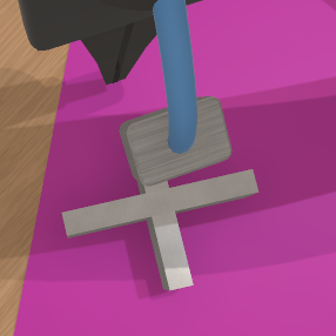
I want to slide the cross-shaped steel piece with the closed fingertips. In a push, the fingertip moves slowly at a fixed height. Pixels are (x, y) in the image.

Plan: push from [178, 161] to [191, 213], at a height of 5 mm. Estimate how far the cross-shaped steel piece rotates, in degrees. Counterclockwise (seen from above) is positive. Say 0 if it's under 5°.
-20

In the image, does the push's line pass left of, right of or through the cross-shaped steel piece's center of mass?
Right of it

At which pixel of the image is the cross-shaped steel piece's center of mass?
[157, 204]
